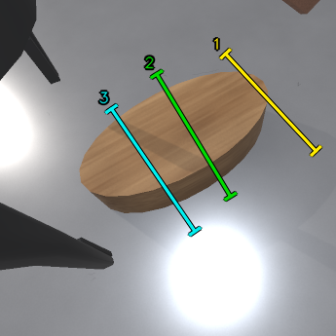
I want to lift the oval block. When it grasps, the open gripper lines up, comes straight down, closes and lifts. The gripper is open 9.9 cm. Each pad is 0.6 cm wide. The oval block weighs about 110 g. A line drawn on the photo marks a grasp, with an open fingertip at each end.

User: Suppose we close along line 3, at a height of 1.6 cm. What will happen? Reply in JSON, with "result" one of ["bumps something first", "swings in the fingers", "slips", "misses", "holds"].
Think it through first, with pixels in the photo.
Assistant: Open fingertips: (111, 108) and (194, 231)
Way in: clear.
The fingers overlap it by 1.7 cm from their tips.
Width at the pads: 5.2 cm
Once gripped, the pads press on it about 10° from head-on.
Weight: about 110 g
Center of mass: (182, 141), 2.4 cm horizontally from the middle of where it's gripped
The pads can hold that.
Answer: {"result": "holds"}
